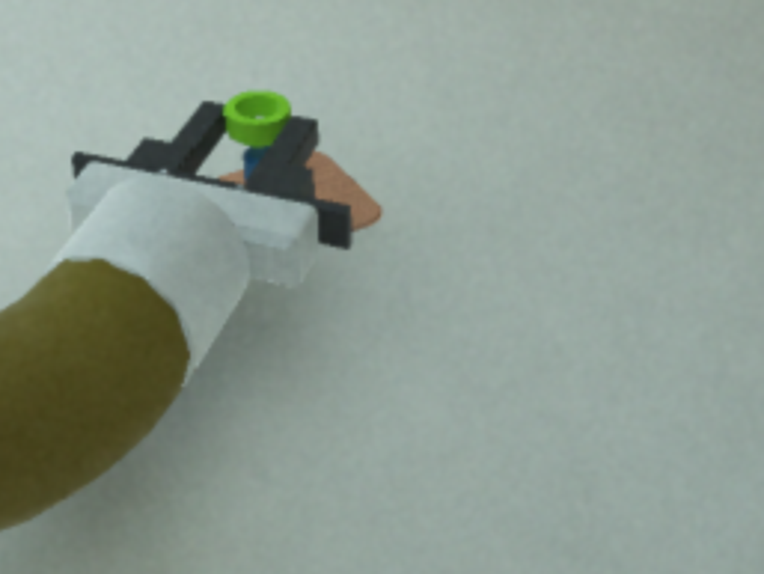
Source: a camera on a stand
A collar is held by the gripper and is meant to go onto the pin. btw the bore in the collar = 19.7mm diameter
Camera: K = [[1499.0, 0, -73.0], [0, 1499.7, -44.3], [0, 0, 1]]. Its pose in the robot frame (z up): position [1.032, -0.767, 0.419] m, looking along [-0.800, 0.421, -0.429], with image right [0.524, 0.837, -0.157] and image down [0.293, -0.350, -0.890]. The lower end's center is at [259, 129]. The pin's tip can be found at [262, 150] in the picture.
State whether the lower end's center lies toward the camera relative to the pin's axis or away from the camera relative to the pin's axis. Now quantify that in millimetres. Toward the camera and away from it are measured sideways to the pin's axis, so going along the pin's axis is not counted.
Hard to tell from this view: probably between 5 mm toward and 5 mm away. I'd look again from closer, or from another side.
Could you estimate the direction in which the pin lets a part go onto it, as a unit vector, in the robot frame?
[0.00, 0.00, -1.00]
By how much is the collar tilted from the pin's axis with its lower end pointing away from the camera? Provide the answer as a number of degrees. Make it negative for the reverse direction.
-1
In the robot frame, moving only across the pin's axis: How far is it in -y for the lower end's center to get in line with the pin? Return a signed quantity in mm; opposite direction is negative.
0
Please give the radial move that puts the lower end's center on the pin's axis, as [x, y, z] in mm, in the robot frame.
[0.9, 0.4, 0.0]
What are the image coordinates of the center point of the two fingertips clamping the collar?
[260, 120]
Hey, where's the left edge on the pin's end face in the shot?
[246, 151]
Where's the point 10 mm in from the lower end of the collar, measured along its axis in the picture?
[257, 110]
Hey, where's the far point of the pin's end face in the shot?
[261, 142]
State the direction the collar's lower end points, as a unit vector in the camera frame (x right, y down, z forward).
[0.15, 0.90, 0.41]
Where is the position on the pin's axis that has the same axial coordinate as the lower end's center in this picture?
[260, 130]
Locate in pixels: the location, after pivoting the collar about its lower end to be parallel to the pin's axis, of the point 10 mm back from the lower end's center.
[257, 110]
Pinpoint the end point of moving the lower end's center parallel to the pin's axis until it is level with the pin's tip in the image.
[260, 150]
